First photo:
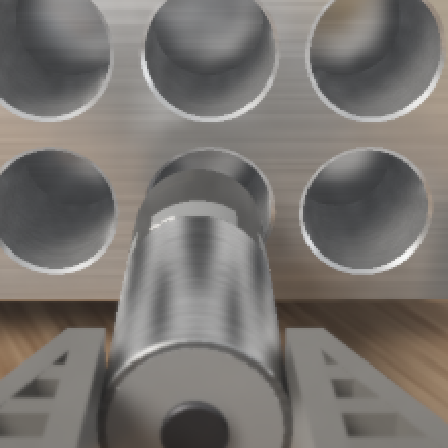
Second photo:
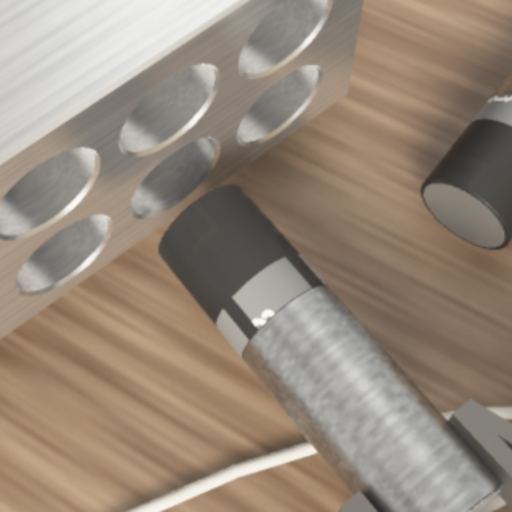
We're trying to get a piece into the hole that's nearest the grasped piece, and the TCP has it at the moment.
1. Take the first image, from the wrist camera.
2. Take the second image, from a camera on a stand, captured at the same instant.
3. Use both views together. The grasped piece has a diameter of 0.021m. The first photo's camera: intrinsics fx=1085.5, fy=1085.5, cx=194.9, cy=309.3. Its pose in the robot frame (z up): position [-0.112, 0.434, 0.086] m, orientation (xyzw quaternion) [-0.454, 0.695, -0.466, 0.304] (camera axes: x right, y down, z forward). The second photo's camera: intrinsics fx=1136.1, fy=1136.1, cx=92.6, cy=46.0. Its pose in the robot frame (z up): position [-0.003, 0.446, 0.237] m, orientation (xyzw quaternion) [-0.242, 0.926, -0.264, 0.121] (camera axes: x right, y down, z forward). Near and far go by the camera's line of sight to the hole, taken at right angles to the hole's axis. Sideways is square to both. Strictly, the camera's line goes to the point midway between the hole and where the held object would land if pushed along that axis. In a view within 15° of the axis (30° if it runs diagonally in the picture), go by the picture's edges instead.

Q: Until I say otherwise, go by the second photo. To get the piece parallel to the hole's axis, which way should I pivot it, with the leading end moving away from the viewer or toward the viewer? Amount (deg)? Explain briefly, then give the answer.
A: If it were straight, the piece would be seen about 70° from end-on
It's seen about 70° from end-on
Its tail end leans 70 - 70 = 0°
Answer: 0°
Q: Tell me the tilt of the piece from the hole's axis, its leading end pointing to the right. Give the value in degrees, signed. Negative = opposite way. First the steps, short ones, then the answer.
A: Leading end at [199, 220]
50 mm back along its center line: [374, 428]
If it were straight, that would be at [375, 427]
The difference has a component of 1.1 px to the left
At about 5.7 px/mm, that's 1.1 / 5.7 = 0.2 mm
Its tail end leans asin(0.2 / 50) = 0° that way
Answer: 0
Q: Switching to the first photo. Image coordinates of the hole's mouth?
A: [209, 211]
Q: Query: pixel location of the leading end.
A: [198, 230]
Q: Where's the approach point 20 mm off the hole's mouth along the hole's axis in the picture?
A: [210, 249]
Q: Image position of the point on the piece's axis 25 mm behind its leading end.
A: [197, 282]
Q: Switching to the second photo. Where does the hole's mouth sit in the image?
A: [175, 179]
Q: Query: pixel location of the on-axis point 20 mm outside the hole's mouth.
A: [238, 252]
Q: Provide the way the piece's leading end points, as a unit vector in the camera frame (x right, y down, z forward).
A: [-0.57, -0.65, 0.50]
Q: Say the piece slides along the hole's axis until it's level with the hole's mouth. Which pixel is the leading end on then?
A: [168, 184]
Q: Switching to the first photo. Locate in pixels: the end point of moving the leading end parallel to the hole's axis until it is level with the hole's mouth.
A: [198, 212]
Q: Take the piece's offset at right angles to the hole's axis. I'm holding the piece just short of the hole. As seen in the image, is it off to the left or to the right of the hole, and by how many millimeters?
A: To the left, 1.8 mm
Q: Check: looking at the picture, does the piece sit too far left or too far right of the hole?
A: Too far left
